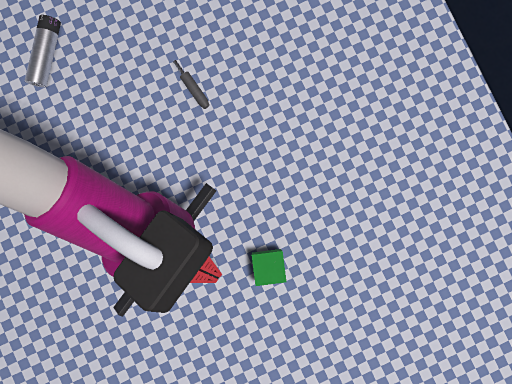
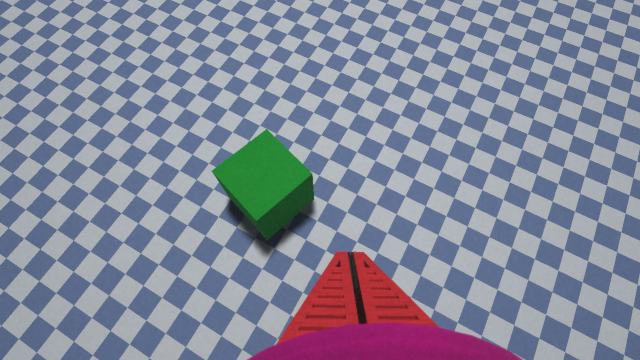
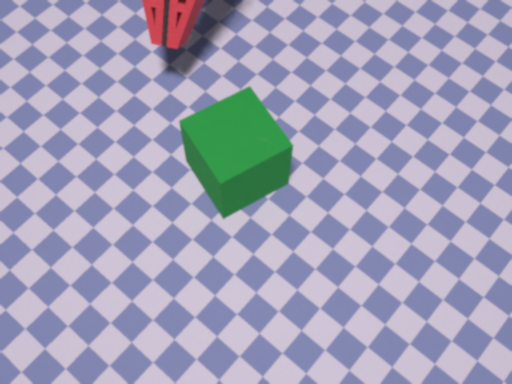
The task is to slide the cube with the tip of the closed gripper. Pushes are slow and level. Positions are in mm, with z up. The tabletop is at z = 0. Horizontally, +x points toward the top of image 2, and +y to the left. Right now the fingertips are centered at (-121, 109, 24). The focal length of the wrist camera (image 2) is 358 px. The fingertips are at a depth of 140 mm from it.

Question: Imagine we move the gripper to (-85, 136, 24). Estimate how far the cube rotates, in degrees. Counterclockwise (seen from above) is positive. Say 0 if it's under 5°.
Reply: 18
